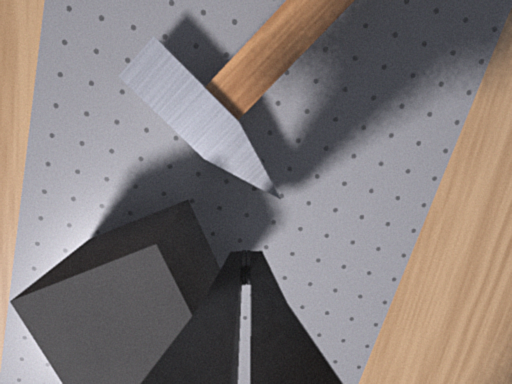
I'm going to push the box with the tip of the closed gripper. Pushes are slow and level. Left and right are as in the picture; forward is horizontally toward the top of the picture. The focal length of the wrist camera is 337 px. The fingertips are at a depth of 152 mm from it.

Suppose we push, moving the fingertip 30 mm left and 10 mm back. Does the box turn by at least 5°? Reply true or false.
false
